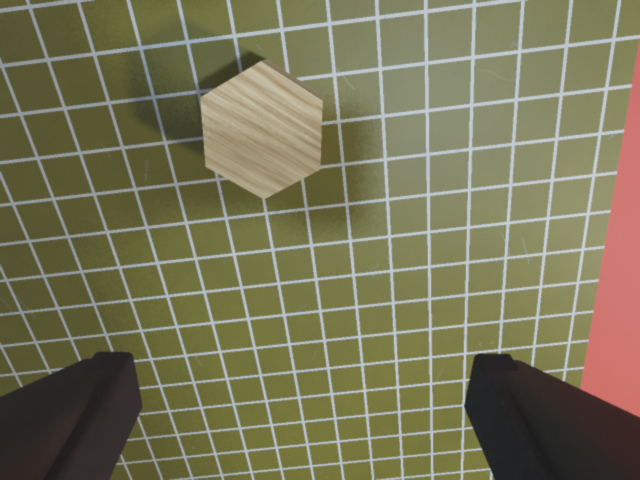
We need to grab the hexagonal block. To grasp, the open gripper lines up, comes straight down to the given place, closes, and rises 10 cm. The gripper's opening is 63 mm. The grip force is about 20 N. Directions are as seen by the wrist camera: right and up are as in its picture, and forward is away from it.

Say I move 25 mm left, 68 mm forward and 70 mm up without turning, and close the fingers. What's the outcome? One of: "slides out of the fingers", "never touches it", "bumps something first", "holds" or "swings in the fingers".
holds

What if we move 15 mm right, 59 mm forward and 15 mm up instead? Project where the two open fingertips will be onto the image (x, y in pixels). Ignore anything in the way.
(259, 276) and (452, 278)

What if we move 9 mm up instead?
(139, 331) and (467, 333)

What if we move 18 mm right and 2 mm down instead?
(231, 391) and (558, 391)
